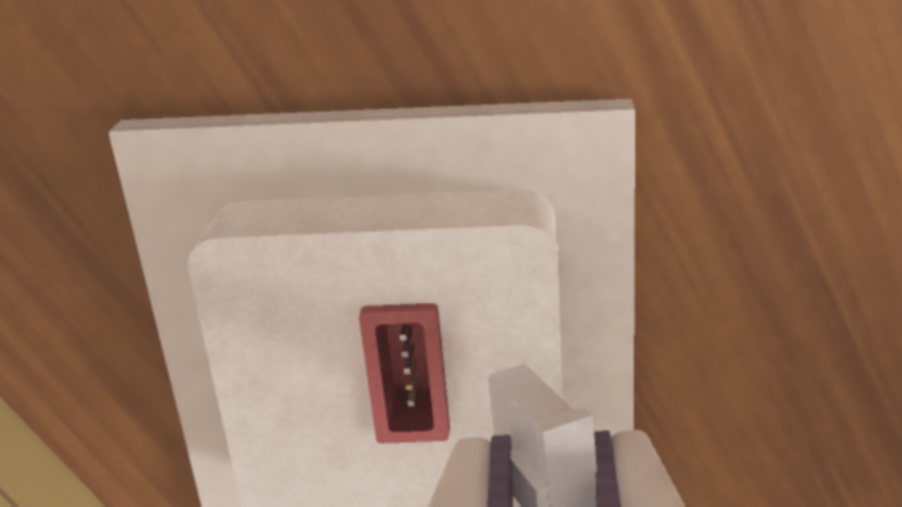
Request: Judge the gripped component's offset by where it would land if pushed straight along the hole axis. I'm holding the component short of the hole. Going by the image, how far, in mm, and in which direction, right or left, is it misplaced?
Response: 13.3 mm, right

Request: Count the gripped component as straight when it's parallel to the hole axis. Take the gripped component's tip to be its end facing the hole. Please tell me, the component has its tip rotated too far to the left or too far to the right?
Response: Too far to the left.

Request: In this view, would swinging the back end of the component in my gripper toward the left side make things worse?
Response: No

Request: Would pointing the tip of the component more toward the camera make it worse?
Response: No

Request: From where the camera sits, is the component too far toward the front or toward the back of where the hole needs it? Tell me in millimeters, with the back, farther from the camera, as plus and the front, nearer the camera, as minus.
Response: +2.5 mm

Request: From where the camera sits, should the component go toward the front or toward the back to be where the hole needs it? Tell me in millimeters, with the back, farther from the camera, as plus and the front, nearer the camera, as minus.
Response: -2.5 mm
